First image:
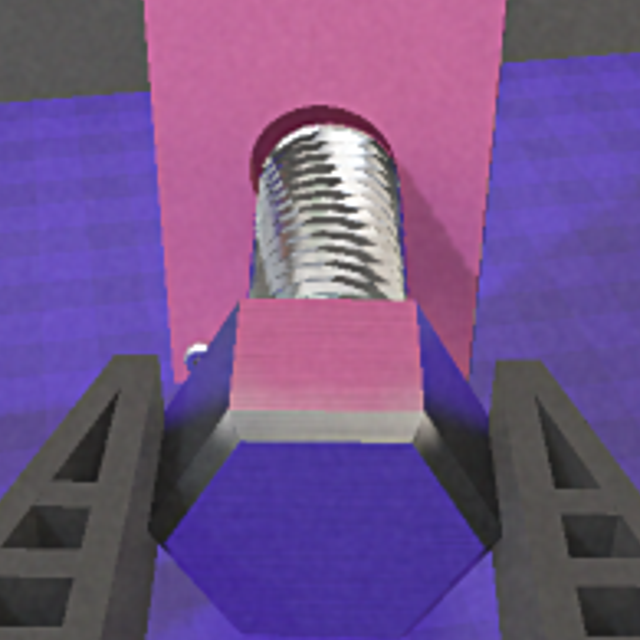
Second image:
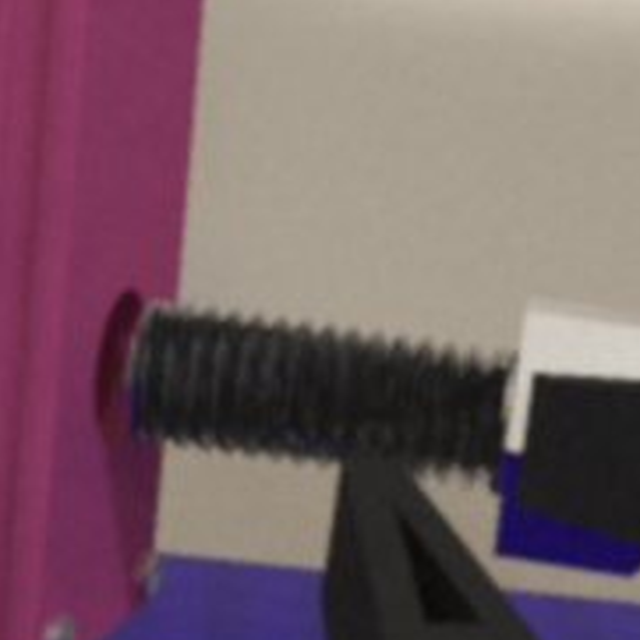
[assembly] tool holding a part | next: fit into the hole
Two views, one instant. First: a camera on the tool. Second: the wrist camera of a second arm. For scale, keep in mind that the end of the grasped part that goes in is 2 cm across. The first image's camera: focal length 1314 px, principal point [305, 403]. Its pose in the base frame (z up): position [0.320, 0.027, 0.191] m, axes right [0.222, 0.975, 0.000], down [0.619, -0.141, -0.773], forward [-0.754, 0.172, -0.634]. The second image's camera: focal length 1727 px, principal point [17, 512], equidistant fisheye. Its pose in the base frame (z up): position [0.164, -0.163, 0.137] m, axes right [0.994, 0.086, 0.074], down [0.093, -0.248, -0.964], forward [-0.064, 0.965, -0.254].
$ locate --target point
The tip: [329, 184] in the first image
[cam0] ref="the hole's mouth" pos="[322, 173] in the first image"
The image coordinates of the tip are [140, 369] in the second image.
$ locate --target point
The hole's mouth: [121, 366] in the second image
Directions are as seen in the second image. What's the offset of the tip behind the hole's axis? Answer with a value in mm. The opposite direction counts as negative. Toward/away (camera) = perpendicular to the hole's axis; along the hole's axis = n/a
1
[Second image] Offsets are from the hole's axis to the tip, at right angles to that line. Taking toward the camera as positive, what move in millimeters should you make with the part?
1 mm
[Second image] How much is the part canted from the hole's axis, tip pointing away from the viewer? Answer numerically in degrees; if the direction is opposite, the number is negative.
-4
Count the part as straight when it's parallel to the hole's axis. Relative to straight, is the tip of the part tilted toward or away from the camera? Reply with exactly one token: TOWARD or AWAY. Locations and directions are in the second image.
TOWARD
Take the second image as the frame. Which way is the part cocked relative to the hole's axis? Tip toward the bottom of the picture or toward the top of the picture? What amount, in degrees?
down, 1 degree
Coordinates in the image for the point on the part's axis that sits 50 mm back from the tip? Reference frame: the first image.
[326, 414]
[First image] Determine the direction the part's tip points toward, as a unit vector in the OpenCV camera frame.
[0.02, -0.64, 0.77]
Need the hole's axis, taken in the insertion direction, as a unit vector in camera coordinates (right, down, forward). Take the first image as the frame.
[0.09, -0.63, 0.77]
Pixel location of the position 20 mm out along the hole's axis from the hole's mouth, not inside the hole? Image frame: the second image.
[265, 387]
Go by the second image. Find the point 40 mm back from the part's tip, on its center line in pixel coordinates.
[436, 411]
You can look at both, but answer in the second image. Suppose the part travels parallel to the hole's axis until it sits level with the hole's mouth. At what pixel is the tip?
[124, 367]
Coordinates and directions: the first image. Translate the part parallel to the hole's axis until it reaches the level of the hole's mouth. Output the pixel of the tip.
[330, 175]
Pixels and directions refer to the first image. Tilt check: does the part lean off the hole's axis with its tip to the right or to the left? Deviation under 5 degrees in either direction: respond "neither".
neither
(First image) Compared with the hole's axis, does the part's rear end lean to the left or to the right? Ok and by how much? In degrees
right, 4 degrees
